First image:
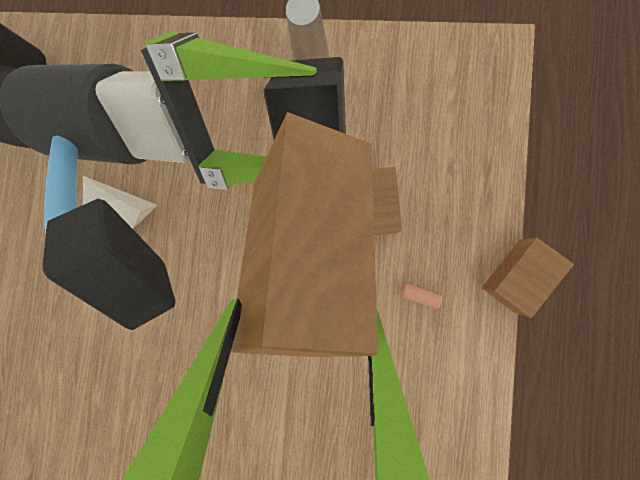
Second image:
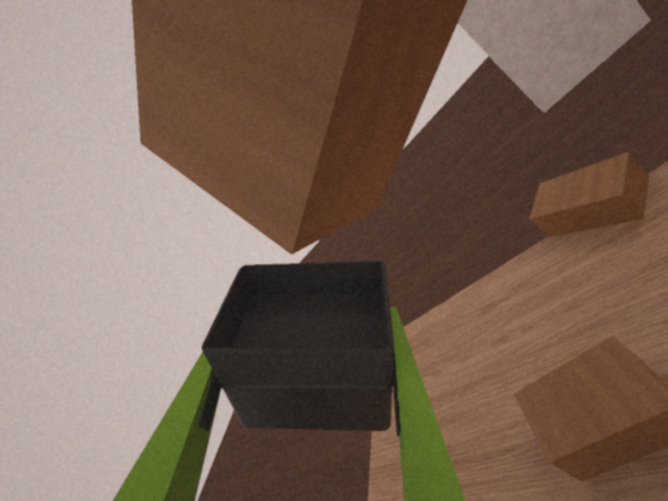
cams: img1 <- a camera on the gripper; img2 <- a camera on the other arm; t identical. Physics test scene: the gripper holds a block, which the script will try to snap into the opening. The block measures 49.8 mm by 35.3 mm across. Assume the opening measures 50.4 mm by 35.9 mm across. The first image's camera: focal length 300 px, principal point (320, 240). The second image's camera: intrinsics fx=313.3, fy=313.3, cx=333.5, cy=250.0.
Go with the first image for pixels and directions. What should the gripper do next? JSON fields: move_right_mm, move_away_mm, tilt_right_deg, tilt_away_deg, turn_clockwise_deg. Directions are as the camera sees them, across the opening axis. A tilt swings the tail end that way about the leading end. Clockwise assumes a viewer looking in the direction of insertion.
{"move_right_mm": -3.3, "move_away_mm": 6.8, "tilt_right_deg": -8, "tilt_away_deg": -20, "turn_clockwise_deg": -32}
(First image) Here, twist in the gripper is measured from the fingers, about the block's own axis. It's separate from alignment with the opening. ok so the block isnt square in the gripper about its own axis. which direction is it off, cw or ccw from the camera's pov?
cw
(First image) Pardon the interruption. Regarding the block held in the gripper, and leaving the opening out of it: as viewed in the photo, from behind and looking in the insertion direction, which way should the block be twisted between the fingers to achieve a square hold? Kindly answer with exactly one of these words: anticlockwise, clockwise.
anticlockwise
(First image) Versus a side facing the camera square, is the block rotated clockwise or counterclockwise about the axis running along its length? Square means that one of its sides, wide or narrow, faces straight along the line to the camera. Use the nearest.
Clockwise
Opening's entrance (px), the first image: (306, 135)
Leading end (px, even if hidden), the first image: (306, 163)
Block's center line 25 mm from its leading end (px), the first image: (303, 213)
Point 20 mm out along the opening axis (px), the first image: (301, 154)
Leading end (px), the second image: (265, 180)
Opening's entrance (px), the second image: (303, 299)
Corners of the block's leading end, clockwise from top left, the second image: (144, 147), (250, 137), (372, 210), (290, 254)
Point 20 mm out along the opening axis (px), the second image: (292, 247)
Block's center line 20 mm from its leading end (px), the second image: (280, 99)
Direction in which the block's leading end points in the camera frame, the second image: [-0.29, 0.77, 0.56]
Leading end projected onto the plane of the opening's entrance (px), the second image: (290, 288)
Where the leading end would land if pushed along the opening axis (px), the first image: (315, 126)
